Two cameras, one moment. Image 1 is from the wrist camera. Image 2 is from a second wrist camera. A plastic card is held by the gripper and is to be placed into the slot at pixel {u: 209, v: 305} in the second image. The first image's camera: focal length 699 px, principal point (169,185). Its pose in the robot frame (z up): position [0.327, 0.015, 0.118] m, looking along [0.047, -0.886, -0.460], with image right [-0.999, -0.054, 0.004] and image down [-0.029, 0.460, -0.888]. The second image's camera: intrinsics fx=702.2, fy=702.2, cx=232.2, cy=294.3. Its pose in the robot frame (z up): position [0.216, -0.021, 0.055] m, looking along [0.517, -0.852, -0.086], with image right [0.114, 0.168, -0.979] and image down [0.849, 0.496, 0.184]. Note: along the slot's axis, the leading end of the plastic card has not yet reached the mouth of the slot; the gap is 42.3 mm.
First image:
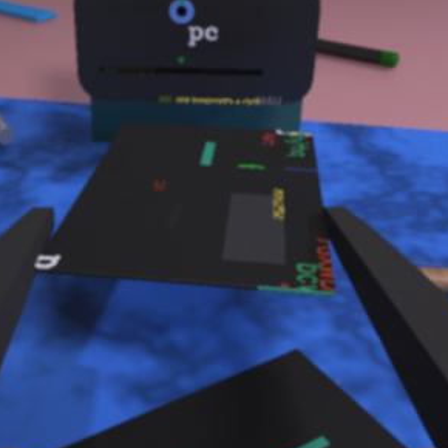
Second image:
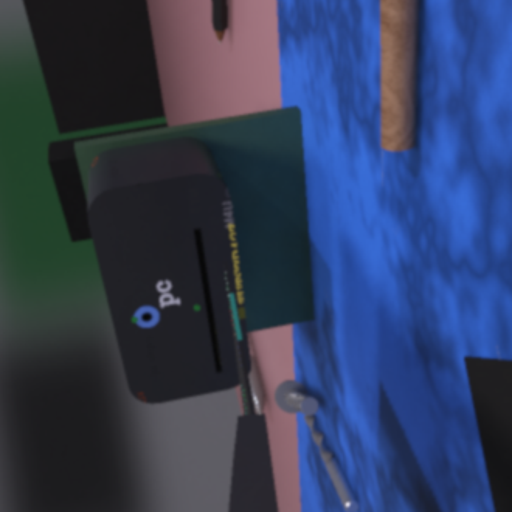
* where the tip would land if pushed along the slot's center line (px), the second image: (213,270)
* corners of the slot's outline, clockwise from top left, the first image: (100,66), (262,69), (261,76), (100,72)

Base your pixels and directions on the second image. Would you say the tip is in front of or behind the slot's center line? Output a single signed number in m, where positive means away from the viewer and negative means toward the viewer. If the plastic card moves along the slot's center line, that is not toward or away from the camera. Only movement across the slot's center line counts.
-0.0118

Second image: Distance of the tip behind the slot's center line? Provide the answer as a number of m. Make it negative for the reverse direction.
-0.0118
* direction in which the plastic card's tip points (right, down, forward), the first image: [0.14, -0.39, 0.91]

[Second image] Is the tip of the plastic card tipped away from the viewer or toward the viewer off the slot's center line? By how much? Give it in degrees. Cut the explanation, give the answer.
4.4° toward

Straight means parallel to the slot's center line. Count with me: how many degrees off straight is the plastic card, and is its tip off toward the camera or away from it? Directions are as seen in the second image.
4.4 degrees, toward the camera.
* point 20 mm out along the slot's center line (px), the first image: (178,91)
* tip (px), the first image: (217,128)

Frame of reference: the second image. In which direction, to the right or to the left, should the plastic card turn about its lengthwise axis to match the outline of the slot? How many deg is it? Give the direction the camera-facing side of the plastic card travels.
0.0°
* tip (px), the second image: (236,345)

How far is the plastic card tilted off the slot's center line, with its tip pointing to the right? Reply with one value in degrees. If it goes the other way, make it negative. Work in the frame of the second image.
4.6

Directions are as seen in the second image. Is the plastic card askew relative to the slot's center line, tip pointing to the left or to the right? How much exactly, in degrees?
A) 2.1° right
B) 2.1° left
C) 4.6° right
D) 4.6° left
C
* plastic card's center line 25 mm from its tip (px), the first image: (209,159)
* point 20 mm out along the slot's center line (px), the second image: (218,339)
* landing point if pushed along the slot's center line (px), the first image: (216,80)
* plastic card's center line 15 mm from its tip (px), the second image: (243,384)
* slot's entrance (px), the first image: (180,71)
